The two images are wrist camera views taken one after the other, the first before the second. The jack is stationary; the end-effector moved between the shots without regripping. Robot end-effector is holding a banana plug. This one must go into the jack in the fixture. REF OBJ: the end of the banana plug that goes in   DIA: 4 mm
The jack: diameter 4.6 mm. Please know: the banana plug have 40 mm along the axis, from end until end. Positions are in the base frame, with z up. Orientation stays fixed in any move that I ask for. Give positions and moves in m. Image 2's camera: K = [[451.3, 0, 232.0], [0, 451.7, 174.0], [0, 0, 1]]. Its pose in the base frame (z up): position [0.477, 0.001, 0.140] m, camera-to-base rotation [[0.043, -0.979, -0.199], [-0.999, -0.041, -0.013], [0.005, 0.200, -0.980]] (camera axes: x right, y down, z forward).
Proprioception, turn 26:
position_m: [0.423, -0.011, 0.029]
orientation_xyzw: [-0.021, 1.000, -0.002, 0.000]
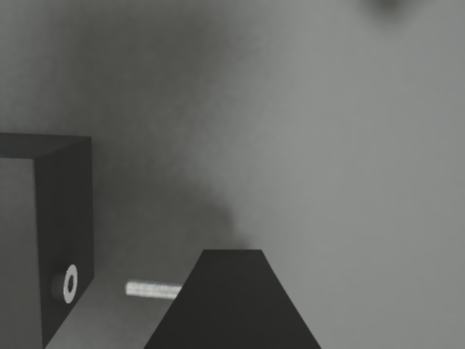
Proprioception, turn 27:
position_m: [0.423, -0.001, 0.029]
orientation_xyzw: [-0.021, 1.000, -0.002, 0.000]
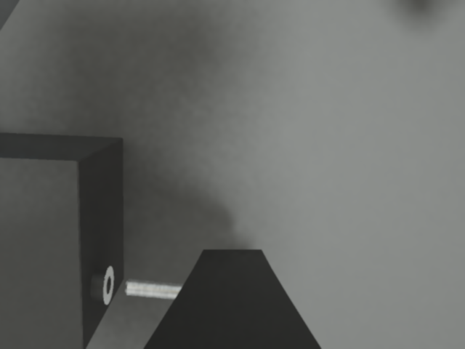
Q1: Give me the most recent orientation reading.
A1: [-0.021, 1.000, -0.002, 0.000]
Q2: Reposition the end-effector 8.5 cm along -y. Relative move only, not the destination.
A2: [0.000, -0.085, 0.000]
